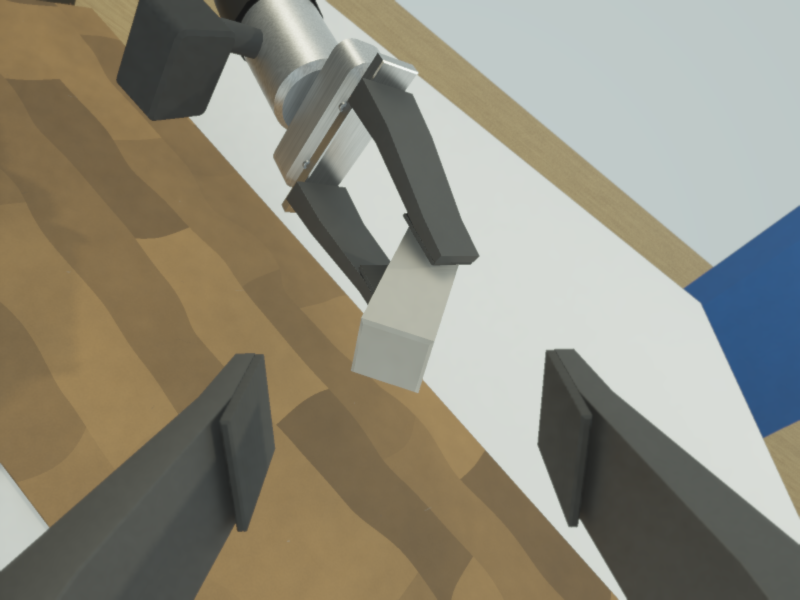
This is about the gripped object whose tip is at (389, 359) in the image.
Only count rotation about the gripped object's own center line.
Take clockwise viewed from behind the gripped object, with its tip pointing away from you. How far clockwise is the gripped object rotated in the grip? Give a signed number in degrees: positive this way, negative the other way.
24
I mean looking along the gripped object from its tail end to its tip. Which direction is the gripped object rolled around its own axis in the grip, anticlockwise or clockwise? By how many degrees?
clockwise, 24°
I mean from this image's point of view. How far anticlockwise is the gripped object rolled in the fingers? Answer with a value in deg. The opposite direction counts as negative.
24
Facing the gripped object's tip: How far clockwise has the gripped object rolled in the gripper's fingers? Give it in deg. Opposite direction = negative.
-24
